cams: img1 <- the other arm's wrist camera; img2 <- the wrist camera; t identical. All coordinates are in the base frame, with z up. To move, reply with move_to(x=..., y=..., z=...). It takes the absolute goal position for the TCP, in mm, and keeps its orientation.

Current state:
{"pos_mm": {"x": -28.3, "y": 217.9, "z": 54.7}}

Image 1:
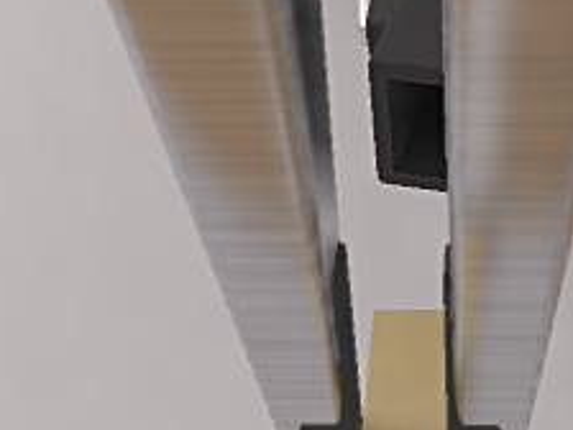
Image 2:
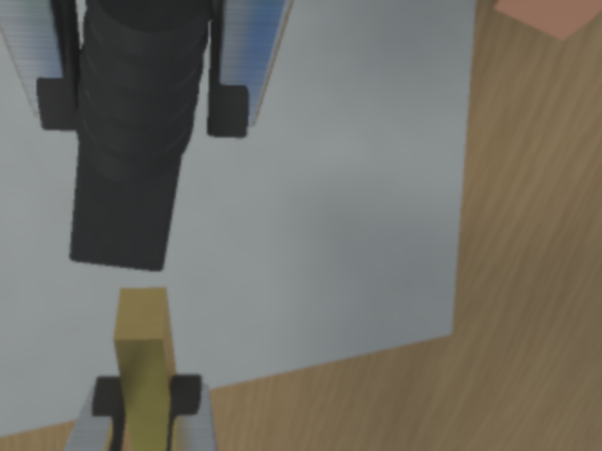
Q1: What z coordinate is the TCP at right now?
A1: 54.7
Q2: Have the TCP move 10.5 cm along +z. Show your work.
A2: Now at {"x": -28.3, "y": 217.9, "z": 54.7}
Move by {"x": 0.0, "y": 0.0, "z": 105.0}
x: -28.3 + 0.0 = -28.3
y: 217.9 + 0.0 = 217.9
z: 54.7 + 105.0 = 159.7
Answer: move_to(x=-28.3, y=217.9, z=159.7)
